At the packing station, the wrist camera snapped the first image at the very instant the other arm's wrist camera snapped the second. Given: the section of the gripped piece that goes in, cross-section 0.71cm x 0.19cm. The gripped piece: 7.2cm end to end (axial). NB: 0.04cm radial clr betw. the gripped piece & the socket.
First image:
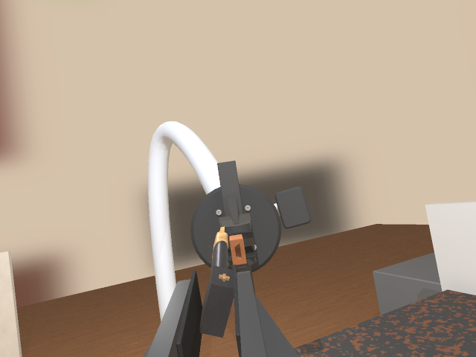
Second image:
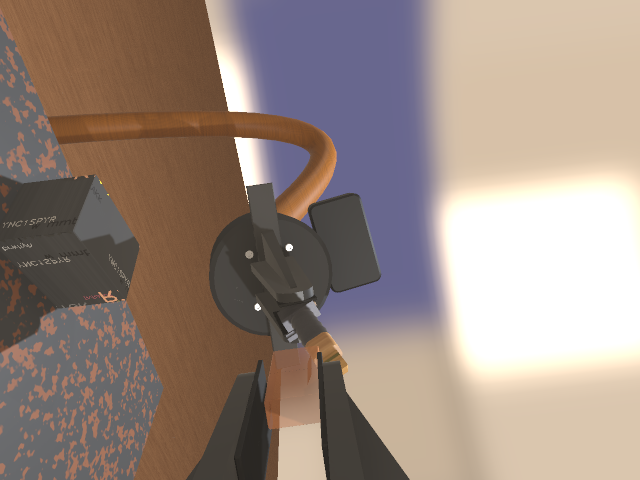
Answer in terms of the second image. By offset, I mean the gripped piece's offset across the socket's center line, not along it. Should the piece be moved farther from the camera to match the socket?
No

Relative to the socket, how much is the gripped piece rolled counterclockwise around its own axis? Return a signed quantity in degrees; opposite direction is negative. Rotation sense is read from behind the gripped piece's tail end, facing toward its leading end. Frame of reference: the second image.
-22.5

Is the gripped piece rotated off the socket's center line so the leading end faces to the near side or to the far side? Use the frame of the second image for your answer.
Near side

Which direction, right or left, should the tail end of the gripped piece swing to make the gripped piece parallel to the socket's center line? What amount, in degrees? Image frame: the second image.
Right, 12.2 deg

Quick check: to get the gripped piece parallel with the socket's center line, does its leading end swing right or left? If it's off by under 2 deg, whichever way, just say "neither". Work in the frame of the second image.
Left
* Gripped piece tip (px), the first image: [221, 232]
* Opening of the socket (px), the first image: [238, 252]
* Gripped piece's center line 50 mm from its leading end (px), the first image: [218, 277]
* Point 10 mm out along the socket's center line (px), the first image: [238, 255]
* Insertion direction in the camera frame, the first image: [-0.03, 0.05, 1.00]
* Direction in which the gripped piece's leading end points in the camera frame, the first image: [-0.03, -0.16, 0.99]
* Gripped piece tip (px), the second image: [339, 374]
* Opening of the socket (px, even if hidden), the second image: [297, 359]
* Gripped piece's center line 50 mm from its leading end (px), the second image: [305, 324]
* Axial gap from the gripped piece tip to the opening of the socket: 2 mm
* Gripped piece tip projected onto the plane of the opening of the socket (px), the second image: [340, 376]
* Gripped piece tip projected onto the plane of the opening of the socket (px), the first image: [221, 231]
